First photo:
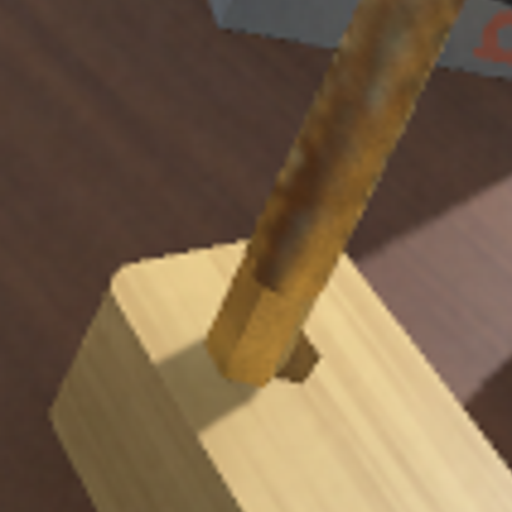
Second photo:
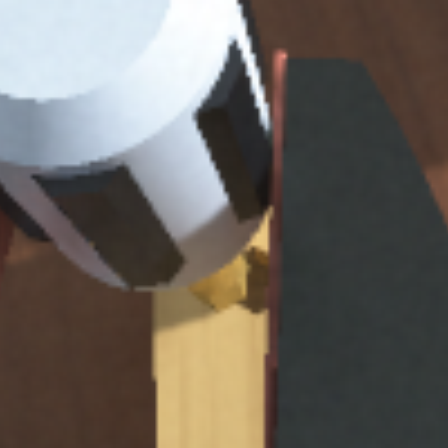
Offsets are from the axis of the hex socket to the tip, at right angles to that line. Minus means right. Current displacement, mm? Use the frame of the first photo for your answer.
2 mm

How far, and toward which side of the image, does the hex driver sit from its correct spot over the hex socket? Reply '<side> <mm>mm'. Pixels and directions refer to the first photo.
left 2mm

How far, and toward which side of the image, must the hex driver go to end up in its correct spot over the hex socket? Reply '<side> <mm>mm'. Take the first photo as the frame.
right 2mm

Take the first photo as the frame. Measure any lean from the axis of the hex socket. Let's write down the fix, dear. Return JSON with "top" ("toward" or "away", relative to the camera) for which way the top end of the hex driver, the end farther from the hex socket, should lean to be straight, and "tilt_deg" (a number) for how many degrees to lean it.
{"top": "away", "tilt_deg": 2}

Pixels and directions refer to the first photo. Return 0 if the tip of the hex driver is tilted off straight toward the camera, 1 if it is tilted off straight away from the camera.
1

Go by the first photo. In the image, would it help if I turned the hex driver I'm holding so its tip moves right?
No

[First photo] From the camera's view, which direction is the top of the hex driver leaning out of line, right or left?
Left

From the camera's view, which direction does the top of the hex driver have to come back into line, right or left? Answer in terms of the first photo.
Right

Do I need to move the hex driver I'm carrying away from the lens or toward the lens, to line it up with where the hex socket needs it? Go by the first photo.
I need to move it away from the lens.

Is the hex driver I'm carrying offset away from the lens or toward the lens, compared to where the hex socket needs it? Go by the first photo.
It's offset toward the lens.
